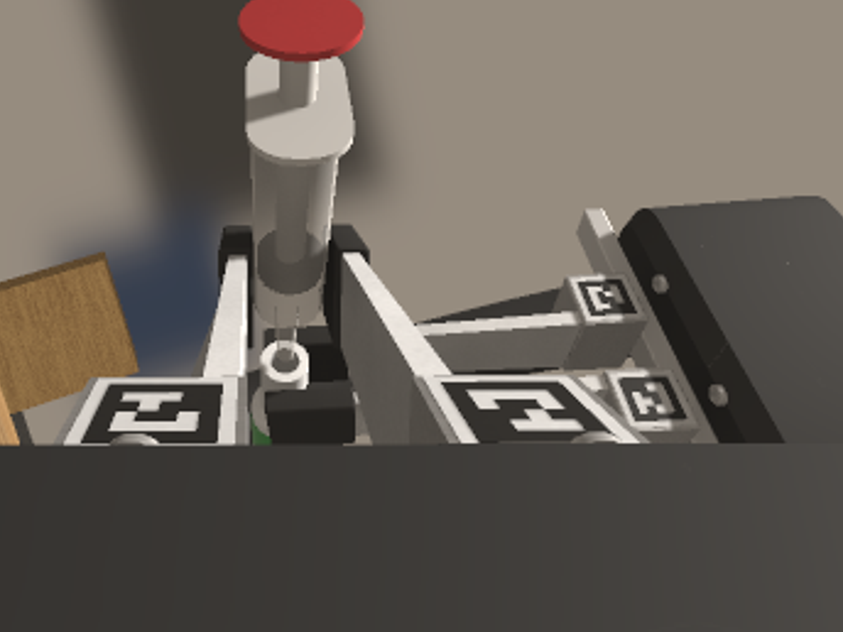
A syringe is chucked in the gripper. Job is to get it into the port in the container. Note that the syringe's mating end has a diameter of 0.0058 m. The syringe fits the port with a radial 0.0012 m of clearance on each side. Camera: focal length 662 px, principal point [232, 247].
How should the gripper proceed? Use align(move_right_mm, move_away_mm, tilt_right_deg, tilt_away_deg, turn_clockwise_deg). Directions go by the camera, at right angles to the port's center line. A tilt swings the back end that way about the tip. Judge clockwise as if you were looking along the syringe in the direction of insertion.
align(0.0, 0.0, 0, 0, 0)
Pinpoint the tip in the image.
[285, 354]
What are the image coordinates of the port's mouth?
[284, 360]
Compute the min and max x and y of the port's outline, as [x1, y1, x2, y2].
[270, 348, 299, 373]
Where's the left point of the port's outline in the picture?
[270, 359]
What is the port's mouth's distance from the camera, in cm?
18.6 cm
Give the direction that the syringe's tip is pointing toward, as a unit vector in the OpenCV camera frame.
[0.03, 0.66, 0.75]
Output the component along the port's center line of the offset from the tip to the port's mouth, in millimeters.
3.4 mm
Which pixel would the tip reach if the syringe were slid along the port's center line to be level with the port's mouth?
[284, 360]
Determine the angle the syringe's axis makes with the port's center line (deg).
0.0°
